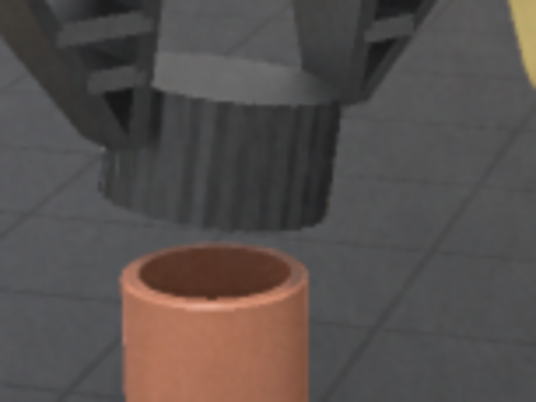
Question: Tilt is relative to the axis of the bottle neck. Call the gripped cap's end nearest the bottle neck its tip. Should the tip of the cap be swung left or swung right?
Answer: It should be swung right.

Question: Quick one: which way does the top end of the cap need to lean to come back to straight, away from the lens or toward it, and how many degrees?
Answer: Toward the lens, 4.2°

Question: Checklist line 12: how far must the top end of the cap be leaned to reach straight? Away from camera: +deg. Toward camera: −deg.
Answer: -4.2°
